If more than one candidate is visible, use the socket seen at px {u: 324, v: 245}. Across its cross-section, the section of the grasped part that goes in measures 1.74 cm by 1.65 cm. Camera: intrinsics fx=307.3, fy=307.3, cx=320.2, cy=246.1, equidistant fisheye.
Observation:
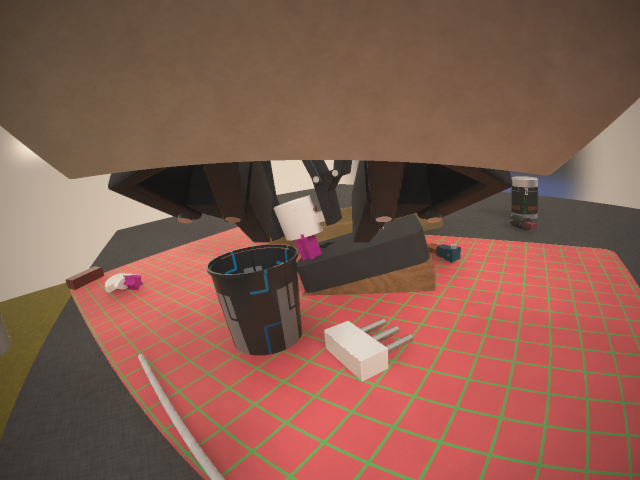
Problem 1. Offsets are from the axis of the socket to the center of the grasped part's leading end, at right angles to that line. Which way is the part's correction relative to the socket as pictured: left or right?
Right
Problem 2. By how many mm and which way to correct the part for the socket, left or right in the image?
12.4 mm right
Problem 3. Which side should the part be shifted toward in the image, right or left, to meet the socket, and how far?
Right, 12.4 mm
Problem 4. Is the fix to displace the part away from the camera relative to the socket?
Yes
